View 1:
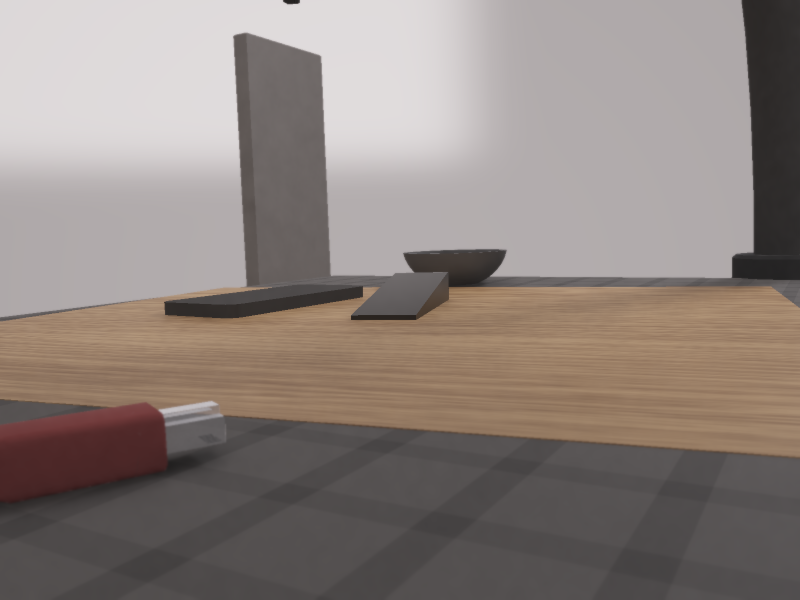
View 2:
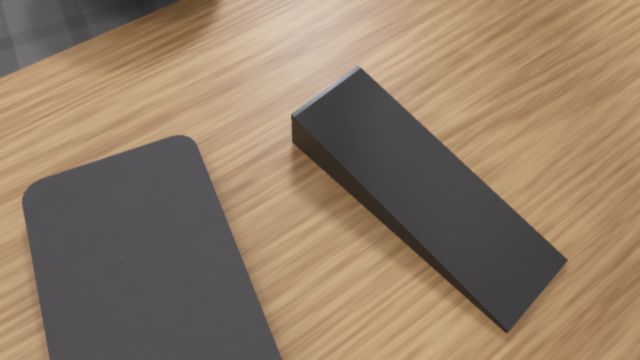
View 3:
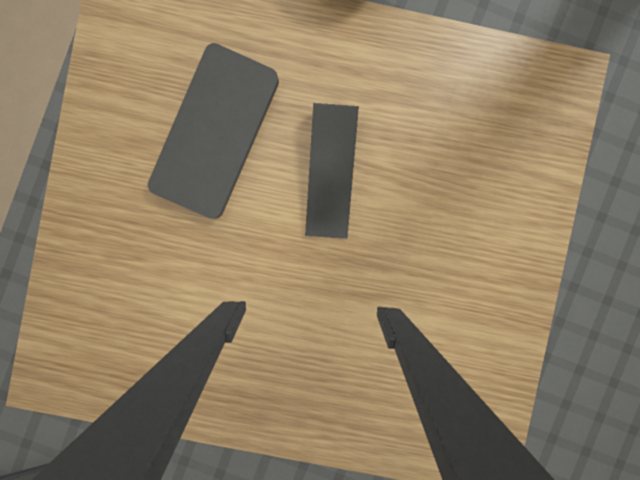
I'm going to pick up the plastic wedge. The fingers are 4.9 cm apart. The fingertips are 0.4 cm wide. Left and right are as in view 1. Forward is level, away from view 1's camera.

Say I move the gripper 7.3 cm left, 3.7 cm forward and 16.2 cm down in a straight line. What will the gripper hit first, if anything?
Nothing
